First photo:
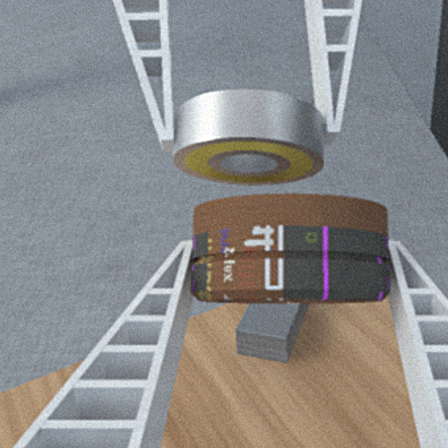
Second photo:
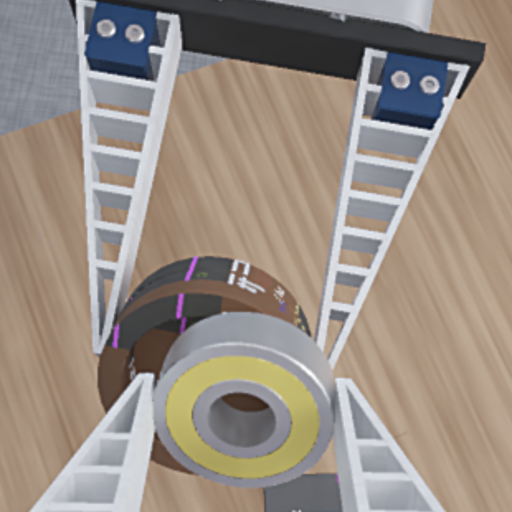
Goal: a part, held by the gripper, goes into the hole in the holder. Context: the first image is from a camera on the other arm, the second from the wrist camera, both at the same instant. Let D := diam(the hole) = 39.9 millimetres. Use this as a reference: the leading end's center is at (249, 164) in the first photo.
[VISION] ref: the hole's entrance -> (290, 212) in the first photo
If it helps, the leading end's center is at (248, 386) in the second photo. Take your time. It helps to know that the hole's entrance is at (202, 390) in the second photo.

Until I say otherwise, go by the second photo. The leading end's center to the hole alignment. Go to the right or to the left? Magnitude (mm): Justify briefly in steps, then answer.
Leading end at (248, 386), hole at (202, 390)
Gap along the axis ≈ 11.0 mm
Pushed straight in, it lands at (252, 361)
Its miss has a component of 42.4 px to the right
Scale that way ≈ 4.15 px/mm
Offset = 42.4 / 4.15 = 10.2 mm
Answer: left, 10.2 mm
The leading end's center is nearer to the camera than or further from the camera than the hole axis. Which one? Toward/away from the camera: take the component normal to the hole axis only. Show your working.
The second photo: leading end at (248, 386), hole at (202, 390)
The first photo: leading end at (249, 164), hole at (290, 212)
Let g be the gap along the axis, d the offset away from the second photo's camera, and s the offset to the right in the second photo
s ≈ 10.2 mm
In the second photo it looks -3.6 mm out along the axis: 0.55 g + 0.84 d - 0.04 s = -3.6
In the first photo it looks 12.6 mm out along the axis: 0.99 g - 0.17 d - 0.01 s = 12.6
Solving: g = 10.9 mm, d = -11.0 mm
Answer: nearer
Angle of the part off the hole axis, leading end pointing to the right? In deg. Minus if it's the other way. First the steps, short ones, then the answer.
Leading end at (248, 386)
10 mm back along its center line: (242, 413)
If it were straight, that would be at (243, 410)
The difference has a component of 0.1 px to the left
At about 4.65 px/mm, that's 0.1 / 4.65 = 0.0 mm
Its tail end leans asin(0.0 / 10) = 0° that way
Answer: 0
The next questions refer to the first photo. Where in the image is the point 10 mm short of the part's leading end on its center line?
(250, 128)
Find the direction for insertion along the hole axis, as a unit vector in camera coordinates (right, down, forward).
[0.00, 0.98, -0.21]
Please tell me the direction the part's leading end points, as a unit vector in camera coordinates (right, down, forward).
[-0.01, 0.96, -0.29]
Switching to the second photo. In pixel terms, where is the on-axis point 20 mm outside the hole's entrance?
(189, 438)
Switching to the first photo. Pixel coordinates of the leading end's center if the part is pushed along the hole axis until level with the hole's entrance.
(248, 205)
